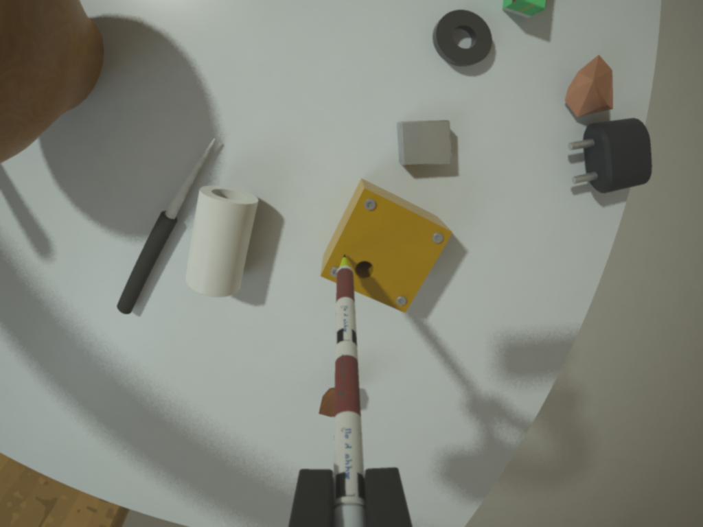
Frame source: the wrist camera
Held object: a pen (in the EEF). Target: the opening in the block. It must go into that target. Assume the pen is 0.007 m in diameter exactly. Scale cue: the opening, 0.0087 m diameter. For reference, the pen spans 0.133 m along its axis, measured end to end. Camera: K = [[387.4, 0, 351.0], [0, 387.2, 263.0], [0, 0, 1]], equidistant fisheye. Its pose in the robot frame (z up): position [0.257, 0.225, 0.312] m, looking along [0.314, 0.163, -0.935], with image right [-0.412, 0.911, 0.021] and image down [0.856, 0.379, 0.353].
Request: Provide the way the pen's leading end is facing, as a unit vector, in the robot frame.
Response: [-0.12, -0.06, -0.99]
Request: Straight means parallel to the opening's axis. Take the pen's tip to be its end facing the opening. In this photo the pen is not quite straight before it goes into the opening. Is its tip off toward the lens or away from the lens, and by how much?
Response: Toward the lens, 8°
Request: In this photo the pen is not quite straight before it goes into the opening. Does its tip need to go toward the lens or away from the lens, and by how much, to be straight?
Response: Away from the lens, 8°
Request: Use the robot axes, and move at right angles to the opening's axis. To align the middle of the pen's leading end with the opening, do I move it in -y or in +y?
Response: +y
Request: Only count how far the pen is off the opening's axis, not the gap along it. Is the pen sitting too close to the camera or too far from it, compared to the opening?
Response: Too close
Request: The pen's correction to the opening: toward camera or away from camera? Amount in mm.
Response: Away from camera, 9 mm.
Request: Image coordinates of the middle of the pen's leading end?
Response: (344, 255)
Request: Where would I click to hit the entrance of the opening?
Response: (364, 270)
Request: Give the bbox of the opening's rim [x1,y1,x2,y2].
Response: [355, 261, 373, 278]
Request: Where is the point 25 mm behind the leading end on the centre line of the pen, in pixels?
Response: (345, 283)
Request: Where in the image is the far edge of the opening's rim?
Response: (365, 278)
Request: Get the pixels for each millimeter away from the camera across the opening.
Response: 2.0
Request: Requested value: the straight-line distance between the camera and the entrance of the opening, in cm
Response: 18.3 cm
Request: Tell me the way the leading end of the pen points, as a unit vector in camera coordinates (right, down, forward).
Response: [-0.02, -0.48, 0.88]
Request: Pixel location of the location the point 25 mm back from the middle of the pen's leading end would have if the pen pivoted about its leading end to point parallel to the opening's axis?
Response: (344, 275)
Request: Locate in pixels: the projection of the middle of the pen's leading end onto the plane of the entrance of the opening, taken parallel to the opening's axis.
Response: (344, 253)
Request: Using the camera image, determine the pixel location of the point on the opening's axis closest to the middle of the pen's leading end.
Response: (364, 271)
